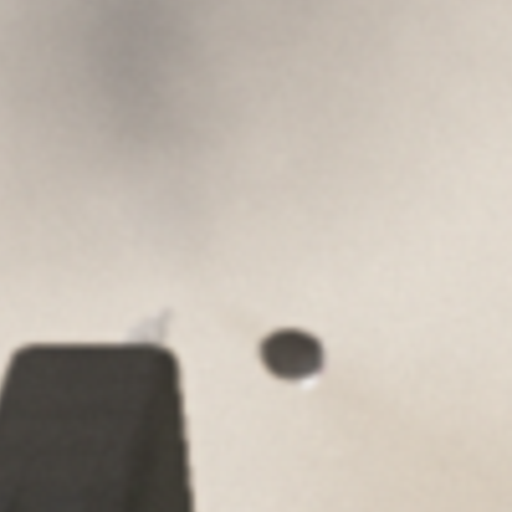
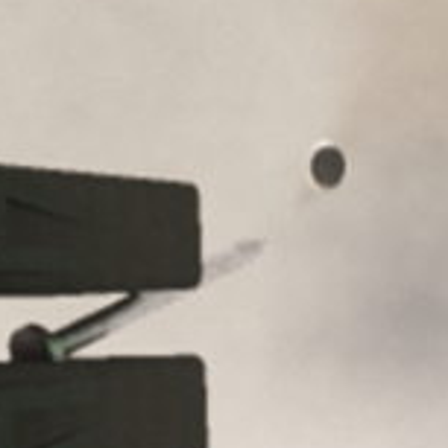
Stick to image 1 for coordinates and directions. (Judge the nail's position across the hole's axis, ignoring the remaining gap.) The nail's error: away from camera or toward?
Toward the camera.
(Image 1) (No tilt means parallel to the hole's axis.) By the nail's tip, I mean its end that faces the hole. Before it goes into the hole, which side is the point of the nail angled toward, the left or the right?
It's angled toward the right.
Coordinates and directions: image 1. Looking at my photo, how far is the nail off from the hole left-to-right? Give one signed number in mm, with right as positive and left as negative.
-8 mm
